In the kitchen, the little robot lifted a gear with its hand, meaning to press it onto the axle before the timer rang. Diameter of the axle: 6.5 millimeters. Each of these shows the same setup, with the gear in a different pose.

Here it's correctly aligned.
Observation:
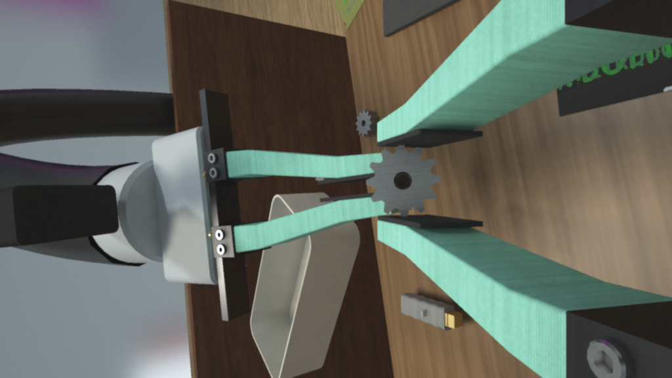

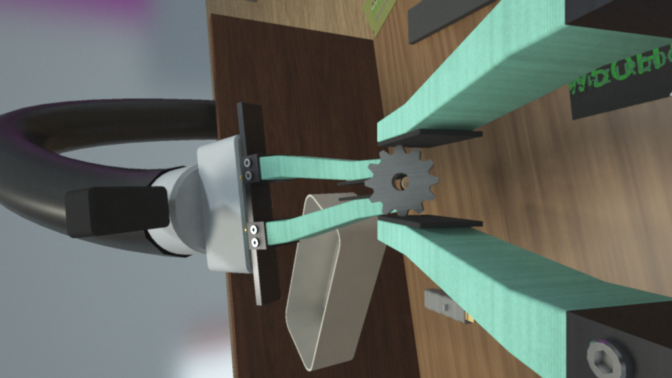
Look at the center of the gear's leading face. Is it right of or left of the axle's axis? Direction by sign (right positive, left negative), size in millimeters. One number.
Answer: 0.0

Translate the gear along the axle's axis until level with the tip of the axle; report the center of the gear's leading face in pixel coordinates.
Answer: (408, 183)

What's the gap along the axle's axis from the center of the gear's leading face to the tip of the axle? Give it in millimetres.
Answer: Can't tell exactly from nearly end-on: about 18 to 38 mm. A look from the side would help.

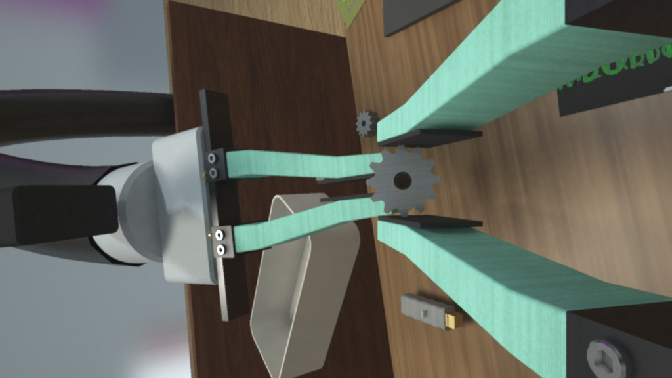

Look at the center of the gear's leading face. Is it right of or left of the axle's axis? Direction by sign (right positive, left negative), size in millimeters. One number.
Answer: -0.1

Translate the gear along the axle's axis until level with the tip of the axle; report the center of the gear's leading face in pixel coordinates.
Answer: (402, 181)

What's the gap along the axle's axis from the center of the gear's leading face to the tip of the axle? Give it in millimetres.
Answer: Can't tell exactly from nearly end-on: about 0 to 12 mm. A look from the side would help.

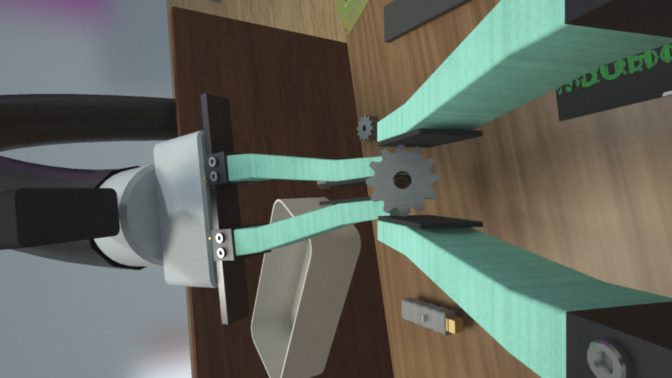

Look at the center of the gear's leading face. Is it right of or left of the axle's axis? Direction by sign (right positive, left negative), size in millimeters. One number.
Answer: 0.6

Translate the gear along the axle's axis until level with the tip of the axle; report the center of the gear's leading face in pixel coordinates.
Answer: (402, 181)

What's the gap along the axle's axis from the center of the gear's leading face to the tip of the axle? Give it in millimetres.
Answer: Can't tell exactly from nearly end-on: about 0 to 13 mm. A look from the side would help.

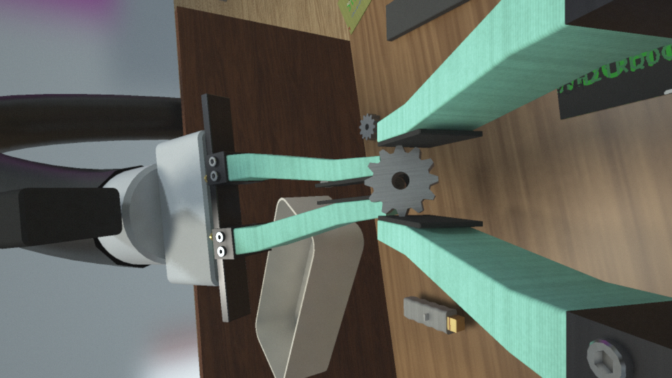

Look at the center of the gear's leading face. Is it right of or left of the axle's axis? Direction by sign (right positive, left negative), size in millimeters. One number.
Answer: 2.6

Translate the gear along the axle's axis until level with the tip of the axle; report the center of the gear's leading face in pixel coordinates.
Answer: (403, 182)

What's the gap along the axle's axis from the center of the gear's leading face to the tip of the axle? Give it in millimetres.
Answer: Can't tell exactly from nearly end-on: about 0 to 14 mm. A look from the side would help.

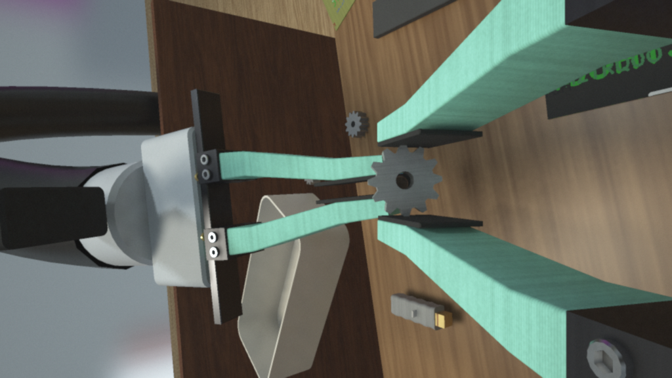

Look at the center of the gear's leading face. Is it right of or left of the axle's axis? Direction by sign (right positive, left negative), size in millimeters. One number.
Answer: 0.7

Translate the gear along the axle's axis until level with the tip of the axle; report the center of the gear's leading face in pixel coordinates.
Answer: (401, 181)

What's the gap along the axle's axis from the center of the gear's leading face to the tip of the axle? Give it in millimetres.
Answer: Can't tell exactly from nearly end-on: about 0 to 13 mm. A look from the side would help.

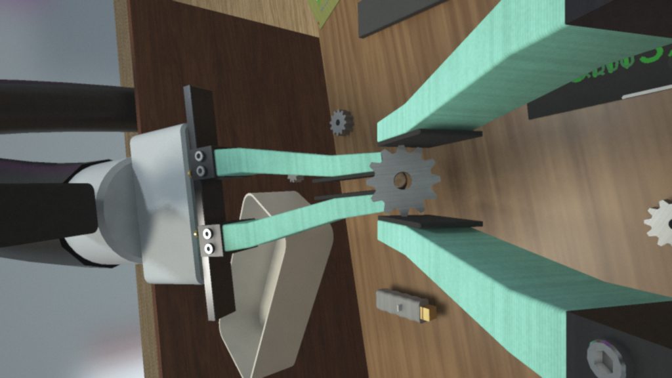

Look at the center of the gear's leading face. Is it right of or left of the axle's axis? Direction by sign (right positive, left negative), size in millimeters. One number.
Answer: 0.9

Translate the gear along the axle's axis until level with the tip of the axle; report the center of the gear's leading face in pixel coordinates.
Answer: (401, 181)

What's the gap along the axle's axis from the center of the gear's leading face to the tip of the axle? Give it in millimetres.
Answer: Can't tell exactly from nearly end-on: about 2 to 20 mm. A look from the side would help.

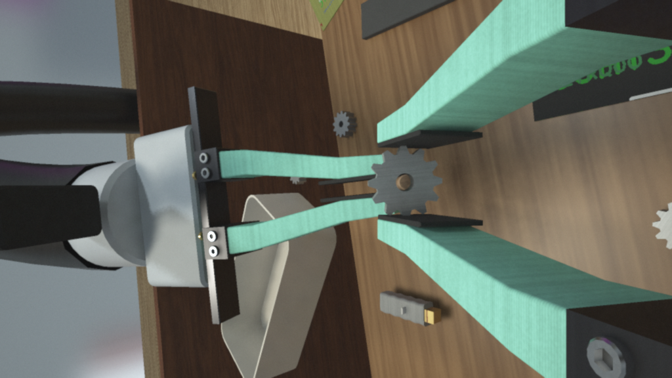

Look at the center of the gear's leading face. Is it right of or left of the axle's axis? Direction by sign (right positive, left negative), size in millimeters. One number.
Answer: -2.3

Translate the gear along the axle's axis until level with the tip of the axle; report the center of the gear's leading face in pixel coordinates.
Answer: (400, 182)

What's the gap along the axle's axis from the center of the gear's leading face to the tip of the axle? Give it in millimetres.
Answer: Can't tell exactly from nearly end-on: about 1 to 18 mm. A look from the side would help.
